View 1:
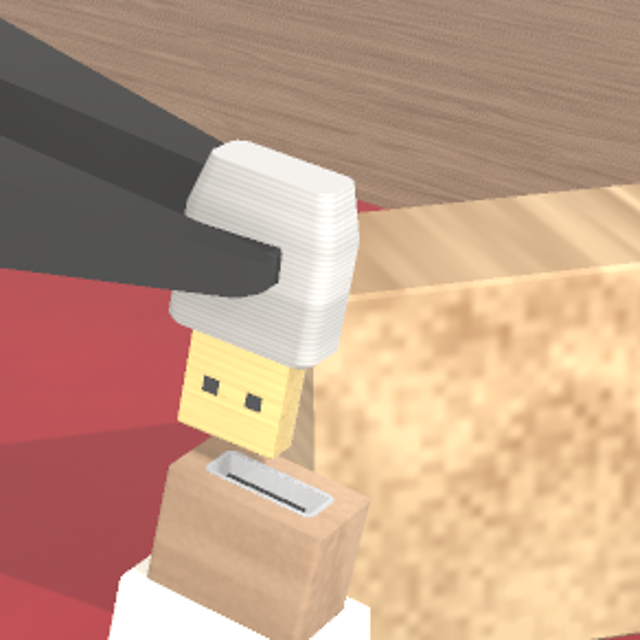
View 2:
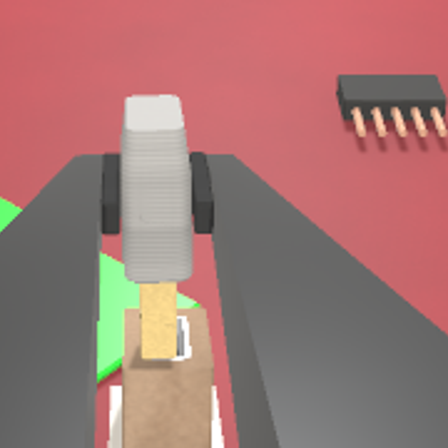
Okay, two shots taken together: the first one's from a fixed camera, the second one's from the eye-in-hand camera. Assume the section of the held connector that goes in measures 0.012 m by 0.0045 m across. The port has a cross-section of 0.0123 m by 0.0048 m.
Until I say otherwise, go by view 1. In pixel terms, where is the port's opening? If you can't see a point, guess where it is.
(269, 483)

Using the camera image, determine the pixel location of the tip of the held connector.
(233, 434)

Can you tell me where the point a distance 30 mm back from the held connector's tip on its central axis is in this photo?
(281, 177)

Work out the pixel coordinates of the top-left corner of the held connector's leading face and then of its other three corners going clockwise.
(176, 421), (196, 408), (291, 447), (271, 461)

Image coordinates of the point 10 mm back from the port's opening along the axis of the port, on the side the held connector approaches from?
(287, 403)

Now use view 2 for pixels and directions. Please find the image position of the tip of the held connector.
(157, 337)

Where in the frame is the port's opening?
(166, 336)

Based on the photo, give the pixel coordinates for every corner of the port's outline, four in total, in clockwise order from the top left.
(148, 317), (182, 317), (186, 357), (149, 357)

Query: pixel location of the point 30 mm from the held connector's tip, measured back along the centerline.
(153, 120)

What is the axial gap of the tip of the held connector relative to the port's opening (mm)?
3 mm

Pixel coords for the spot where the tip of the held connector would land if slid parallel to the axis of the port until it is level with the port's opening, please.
(157, 356)

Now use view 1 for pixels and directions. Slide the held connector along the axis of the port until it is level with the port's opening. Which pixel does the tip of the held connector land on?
(228, 457)

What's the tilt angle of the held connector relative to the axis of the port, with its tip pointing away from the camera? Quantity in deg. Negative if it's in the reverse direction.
-2.3

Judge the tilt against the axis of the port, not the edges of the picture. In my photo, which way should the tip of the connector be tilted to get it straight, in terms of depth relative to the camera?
Away from the camera

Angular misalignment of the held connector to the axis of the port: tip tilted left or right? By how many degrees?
right, 1.4 degrees

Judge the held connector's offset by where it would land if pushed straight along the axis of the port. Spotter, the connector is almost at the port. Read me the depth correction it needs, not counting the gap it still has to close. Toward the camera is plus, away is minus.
+4 mm

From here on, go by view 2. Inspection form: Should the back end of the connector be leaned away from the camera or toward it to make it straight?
The back end should be leaned 2.3° away from the camera.

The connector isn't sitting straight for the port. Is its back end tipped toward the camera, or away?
Toward
